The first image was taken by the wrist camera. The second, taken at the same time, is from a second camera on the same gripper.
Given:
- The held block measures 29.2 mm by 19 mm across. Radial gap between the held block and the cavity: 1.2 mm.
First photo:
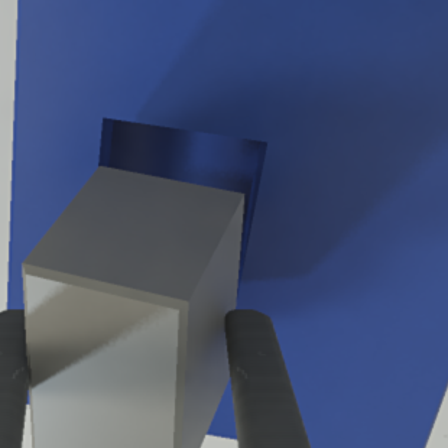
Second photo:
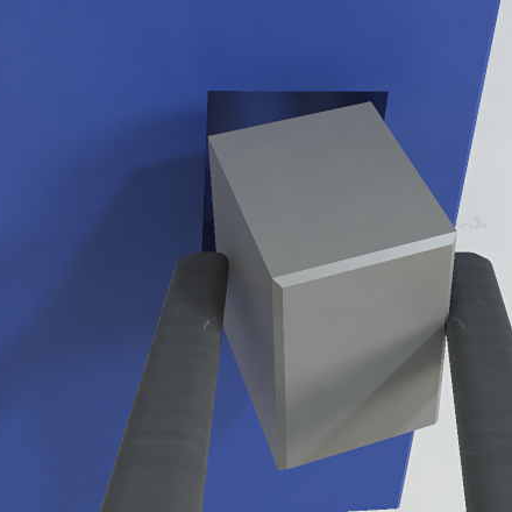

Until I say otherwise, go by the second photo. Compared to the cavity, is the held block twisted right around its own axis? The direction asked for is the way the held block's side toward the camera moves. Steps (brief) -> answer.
Across its leading end, its midline runs from (219, 229) to (358, 196)
Matched to the cavity, that would run from (219, 224) to (358, 201)
So it's rolled about 5° left
=> no

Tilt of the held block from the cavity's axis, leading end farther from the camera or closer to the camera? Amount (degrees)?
3° closer

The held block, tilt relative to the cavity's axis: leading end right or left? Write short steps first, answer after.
Leading end at (290, 212)
20 mm back along its center line: (350, 332)
If it were straight, that would be at (310, 335)
The difference has a component of 40.6 px right
At about 9.52 px/mm, that's 40.6 / 9.52 = 4.3 mm
Its tail end leans asin(4.3 / 20) = 12° that way, so its leading end points left
=> left

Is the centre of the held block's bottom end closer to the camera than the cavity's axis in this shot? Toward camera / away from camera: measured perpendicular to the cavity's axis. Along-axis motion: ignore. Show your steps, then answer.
The second photo: leading end at (290, 212), cavity at (289, 196)
The first photo: leading end at (169, 271), cavity at (170, 229)
Let g be the gap along the axis, d the offset away from the second photo's camera, and s the offset to the right in the second photo
s ≈ -0.2 mm
In the second photo it looks 1.9 mm out along the axis: 0.64 g + 0.77 d = 1.9
In the first photo it looks 5.6 mm out along the axis: 0.58 g - 0.79 d + 0.18 s = 5.6
Solving: g = 6.1 mm, d = -2.6 mm
=> yes
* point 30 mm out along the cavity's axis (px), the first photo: (143, 383)
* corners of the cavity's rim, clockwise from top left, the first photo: (102, 117), (267, 142), (231, 328), (85, 305)
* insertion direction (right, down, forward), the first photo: [0.13, -0.53, 0.84]
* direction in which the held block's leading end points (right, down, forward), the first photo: [0.35, -0.47, 0.81]
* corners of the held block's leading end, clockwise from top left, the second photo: (213, 136), (361, 104), (356, 277), (225, 311)
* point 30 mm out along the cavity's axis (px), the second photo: (319, 379)
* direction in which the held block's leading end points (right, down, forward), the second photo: [-0.35, -0.56, 0.75]
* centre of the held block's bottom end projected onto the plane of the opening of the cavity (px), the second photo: (285, 180)
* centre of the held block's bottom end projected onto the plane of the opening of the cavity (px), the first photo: (173, 244)

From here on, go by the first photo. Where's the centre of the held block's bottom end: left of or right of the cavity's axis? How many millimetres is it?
0.7 mm right

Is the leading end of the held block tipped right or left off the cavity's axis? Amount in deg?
13° right

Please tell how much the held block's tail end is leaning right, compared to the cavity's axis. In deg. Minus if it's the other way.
-13
